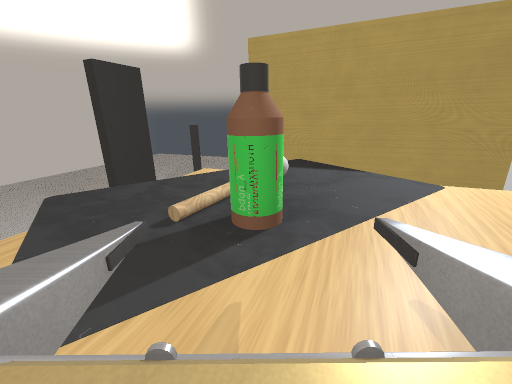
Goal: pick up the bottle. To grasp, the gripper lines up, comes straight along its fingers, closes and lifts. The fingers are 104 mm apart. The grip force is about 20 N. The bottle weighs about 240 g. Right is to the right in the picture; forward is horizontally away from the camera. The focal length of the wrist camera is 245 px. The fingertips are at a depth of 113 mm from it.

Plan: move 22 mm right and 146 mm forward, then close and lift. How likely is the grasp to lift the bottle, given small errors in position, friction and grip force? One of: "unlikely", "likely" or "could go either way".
unlikely
